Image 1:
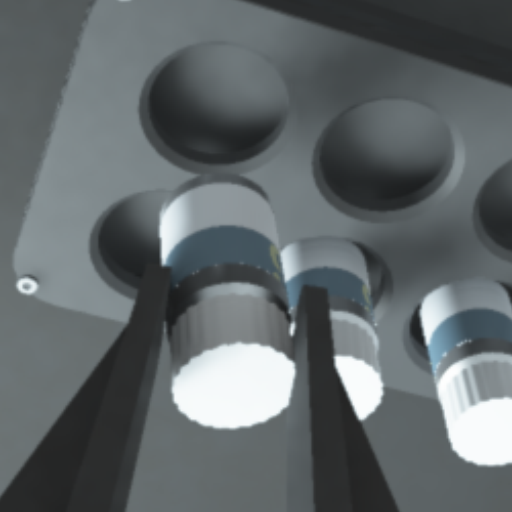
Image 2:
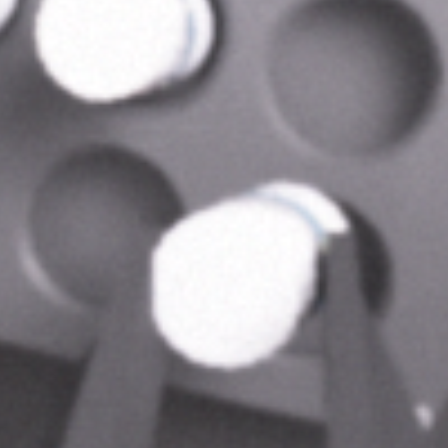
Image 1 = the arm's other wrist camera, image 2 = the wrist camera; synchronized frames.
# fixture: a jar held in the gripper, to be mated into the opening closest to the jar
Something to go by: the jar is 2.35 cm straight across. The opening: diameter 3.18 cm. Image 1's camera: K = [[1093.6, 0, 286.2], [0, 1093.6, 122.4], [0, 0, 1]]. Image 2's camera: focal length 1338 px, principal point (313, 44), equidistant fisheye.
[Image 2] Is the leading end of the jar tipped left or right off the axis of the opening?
right
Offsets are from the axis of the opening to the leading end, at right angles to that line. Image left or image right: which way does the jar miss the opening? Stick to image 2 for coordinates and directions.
Image left
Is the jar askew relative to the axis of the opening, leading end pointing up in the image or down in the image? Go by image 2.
down
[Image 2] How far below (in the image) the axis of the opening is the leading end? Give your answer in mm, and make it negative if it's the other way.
-10.5
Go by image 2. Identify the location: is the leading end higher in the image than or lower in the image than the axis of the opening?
higher
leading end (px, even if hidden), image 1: (216, 210)
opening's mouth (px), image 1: (218, 111)
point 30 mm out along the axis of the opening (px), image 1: (217, 189)
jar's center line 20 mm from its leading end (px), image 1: (223, 276)
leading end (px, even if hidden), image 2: (287, 249)
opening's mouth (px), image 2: (303, 281)
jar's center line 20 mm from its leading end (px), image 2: (264, 264)
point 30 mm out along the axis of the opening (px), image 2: (288, 316)
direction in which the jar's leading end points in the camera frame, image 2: [0.17, 0.03, 0.98]
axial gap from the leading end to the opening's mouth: 22.7 mm
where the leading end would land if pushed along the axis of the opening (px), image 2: (299, 228)
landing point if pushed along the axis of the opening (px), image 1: (217, 151)
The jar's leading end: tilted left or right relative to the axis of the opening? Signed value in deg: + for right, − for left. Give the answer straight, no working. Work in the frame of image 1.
-5
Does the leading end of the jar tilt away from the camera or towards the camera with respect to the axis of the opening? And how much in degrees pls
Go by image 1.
4° towards
